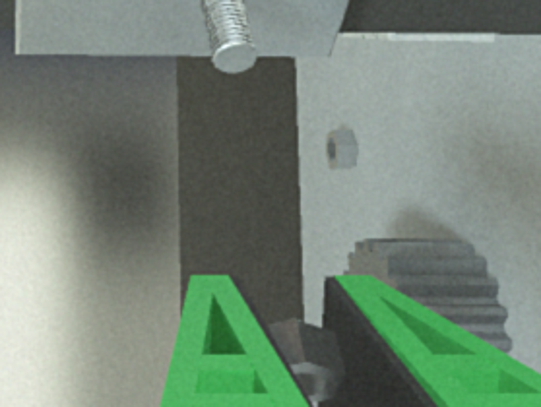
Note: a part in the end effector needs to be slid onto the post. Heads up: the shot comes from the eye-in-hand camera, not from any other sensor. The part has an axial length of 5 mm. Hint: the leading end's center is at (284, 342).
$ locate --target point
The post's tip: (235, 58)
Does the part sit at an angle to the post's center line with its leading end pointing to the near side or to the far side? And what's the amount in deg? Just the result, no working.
near side, 2°
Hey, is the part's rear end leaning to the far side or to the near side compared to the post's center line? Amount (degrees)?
far side, 2°
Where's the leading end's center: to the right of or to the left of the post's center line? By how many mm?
left, 1.8 mm
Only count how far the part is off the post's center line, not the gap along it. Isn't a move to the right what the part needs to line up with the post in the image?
Yes
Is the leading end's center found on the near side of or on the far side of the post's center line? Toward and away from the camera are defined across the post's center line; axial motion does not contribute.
far side
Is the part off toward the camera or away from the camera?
away from the camera
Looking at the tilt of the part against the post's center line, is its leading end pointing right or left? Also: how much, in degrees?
0°
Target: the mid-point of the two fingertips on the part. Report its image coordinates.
(277, 342)
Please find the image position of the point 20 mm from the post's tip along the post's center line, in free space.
(263, 178)
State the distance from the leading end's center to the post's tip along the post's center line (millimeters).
37.9 mm
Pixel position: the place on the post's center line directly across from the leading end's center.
(295, 313)
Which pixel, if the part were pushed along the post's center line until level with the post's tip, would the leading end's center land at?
(228, 89)
